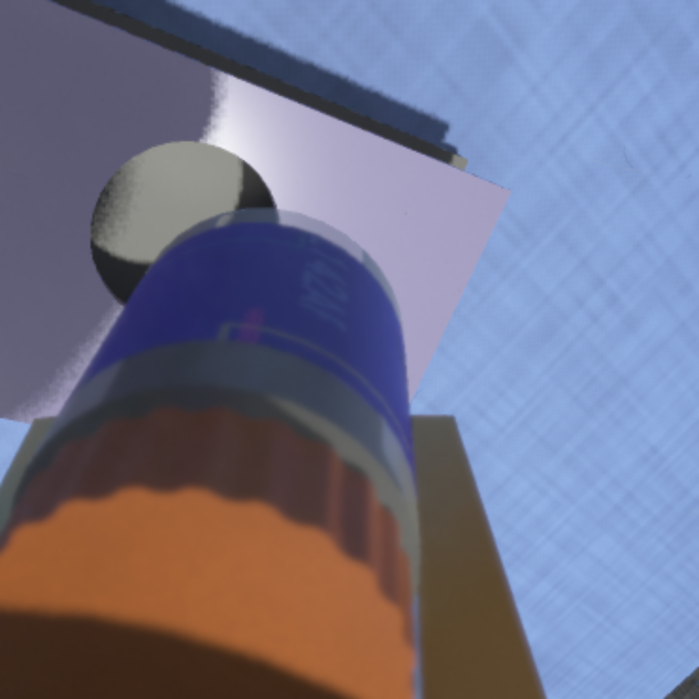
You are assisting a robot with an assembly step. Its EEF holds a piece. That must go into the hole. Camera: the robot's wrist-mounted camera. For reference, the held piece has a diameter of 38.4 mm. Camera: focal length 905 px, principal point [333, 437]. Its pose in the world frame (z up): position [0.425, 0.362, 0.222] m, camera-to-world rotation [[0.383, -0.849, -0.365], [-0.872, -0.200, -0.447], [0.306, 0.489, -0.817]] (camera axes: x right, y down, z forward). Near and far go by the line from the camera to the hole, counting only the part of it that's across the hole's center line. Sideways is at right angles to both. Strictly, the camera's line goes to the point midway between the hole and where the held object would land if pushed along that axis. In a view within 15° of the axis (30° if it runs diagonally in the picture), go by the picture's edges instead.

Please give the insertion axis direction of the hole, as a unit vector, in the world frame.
[0.00, 0.00, -1.00]

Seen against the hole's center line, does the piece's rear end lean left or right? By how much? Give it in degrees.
left, 18 deg

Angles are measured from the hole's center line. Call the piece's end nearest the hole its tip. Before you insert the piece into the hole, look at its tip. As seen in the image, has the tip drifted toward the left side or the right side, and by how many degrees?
The right side, 18 degrees

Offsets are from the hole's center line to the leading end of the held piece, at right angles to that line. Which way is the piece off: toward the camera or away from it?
Toward the camera, 8.2 mm.

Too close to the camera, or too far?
Too close.

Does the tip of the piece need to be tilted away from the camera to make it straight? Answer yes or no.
no

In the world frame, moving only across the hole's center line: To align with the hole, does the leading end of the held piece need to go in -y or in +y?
-y

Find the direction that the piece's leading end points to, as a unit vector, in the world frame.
[0.13, -0.32, -0.94]

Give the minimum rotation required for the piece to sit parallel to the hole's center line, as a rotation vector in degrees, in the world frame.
[18, 8, 0]

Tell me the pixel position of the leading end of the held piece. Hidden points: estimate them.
[269, 336]

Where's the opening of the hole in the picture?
[188, 239]

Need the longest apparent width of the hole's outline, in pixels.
191 px

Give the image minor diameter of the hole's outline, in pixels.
185 px

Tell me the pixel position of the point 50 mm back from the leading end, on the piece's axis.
[218, 549]

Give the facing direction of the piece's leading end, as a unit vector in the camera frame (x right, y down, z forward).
[0.04, -0.51, 0.86]

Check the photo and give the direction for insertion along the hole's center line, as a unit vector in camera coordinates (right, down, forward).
[-0.31, -0.49, 0.82]

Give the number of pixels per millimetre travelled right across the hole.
4.7

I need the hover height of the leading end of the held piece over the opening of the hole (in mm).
72.3 mm

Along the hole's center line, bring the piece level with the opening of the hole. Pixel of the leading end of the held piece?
[183, 198]

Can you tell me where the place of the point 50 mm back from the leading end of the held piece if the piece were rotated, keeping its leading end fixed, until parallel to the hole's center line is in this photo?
[395, 538]
